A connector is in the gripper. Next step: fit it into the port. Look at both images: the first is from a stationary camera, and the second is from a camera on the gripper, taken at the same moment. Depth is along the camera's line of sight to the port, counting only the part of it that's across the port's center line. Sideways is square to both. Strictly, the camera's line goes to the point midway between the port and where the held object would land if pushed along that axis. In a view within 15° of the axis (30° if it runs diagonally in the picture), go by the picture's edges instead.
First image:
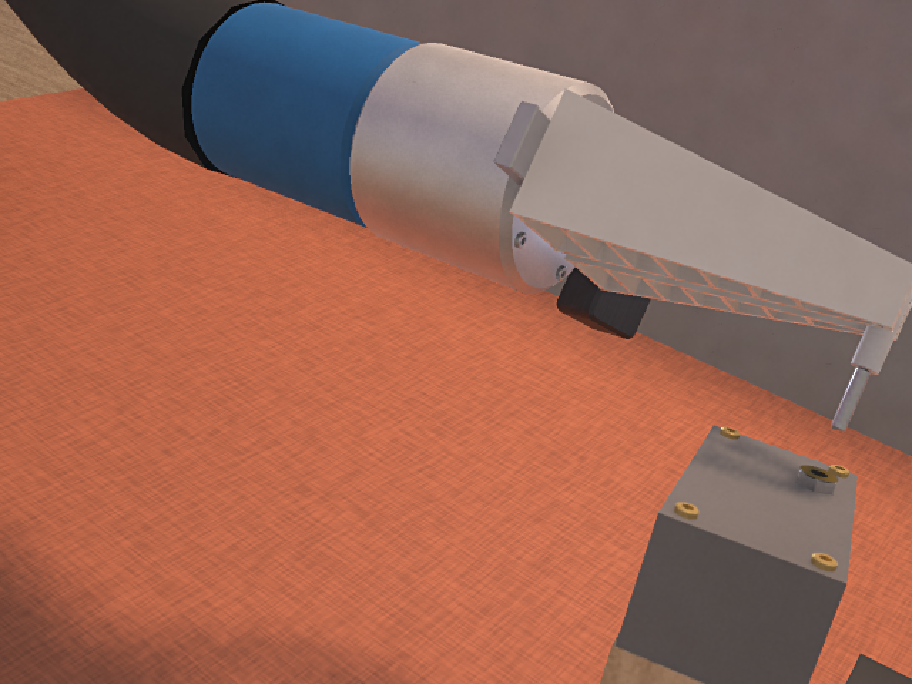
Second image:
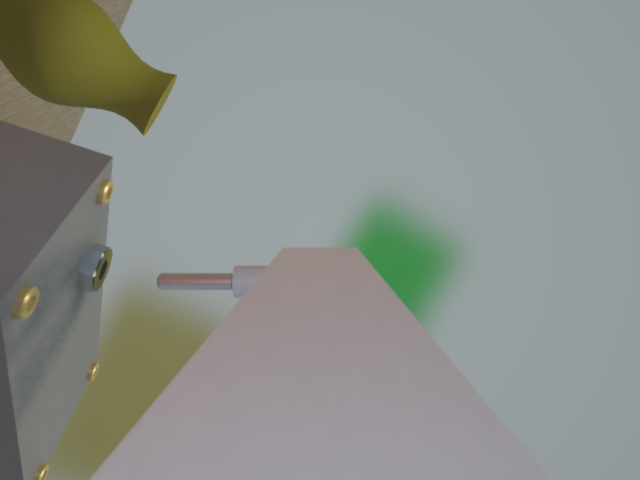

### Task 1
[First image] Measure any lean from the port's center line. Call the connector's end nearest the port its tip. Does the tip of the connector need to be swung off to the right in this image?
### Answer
Yes.

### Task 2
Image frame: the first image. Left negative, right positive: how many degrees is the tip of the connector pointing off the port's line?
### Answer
-4°

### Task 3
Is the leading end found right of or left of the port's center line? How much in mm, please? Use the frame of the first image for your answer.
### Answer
0.5 mm right

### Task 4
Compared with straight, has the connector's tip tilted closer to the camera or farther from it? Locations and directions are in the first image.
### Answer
Closer to the camera.

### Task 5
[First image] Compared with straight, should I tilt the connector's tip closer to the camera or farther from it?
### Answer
Farther from the camera.

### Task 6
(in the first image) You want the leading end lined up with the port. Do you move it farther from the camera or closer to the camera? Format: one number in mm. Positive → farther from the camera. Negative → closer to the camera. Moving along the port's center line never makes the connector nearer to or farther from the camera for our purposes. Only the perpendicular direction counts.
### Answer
-0.8

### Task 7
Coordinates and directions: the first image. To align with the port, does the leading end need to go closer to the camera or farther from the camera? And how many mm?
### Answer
0.8 mm closer
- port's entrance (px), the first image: (819, 473)
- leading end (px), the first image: (837, 430)
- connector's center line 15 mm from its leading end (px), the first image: (859, 379)
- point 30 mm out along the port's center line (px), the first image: (857, 370)
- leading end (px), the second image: (158, 281)
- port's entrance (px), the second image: (103, 269)
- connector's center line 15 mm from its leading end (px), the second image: (222, 281)
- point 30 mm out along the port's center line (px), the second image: (228, 305)
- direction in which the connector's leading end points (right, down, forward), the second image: [-1.00, 0.00, 0.00]
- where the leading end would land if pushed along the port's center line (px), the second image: (104, 266)
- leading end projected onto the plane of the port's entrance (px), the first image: (821, 473)

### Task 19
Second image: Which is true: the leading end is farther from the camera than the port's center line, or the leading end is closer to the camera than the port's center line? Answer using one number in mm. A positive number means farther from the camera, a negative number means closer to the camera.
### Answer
-0.3
